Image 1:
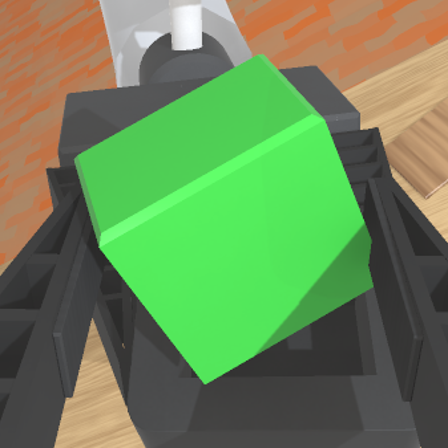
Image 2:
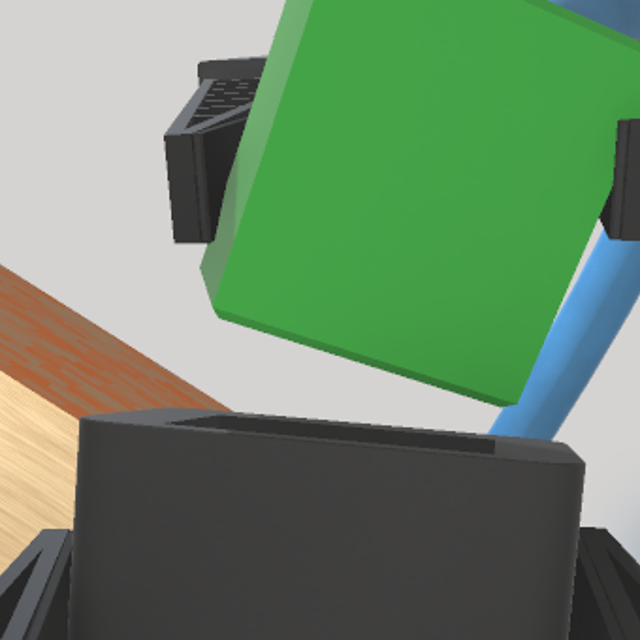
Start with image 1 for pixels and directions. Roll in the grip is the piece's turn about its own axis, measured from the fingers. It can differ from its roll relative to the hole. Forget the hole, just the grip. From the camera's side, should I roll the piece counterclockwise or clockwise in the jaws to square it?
clockwise
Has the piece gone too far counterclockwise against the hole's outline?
Yes
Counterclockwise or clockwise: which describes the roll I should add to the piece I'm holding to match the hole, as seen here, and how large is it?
Clockwise, 23°.
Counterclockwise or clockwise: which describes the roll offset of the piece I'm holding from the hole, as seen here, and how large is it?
Counterclockwise, 23°.
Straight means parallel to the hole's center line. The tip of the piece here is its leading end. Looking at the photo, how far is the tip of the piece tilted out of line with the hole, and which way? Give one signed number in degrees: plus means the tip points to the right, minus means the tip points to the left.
17°
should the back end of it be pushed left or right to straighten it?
right
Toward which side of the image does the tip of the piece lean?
Right
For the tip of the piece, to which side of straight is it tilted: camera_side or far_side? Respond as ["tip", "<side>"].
["tip", "camera_side"]
